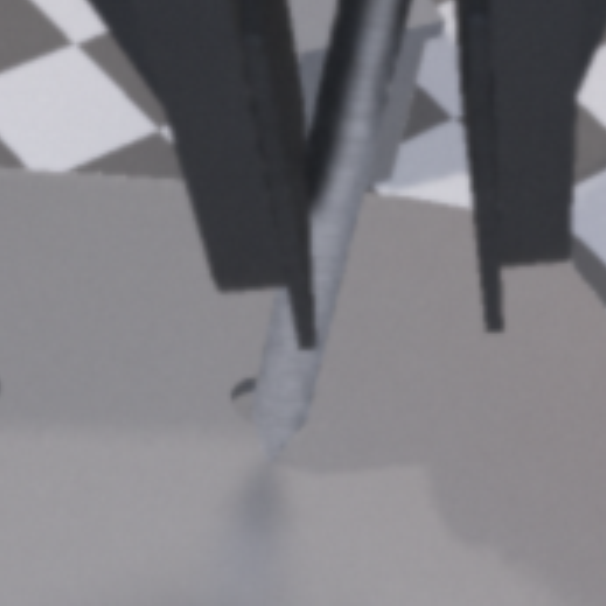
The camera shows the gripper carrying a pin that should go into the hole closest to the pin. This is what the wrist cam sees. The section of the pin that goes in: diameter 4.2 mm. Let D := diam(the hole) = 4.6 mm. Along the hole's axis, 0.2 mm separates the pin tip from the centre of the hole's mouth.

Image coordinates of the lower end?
[268, 457]
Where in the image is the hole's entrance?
[260, 400]
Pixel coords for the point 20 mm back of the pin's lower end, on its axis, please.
[306, 295]
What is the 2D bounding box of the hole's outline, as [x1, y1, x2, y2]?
[230, 377, 290, 424]
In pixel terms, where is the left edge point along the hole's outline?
[231, 394]
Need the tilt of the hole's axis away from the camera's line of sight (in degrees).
39 deg
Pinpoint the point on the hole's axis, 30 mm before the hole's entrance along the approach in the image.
[319, 118]
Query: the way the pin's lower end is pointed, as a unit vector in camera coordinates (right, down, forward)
[-0.21, 0.52, 0.83]
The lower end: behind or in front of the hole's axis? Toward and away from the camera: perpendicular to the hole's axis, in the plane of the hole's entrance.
in front
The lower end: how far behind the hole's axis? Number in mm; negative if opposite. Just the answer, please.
-5.3
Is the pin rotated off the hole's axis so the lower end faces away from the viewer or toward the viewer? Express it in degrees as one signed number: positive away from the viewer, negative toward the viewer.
3
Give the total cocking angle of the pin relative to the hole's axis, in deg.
3 deg
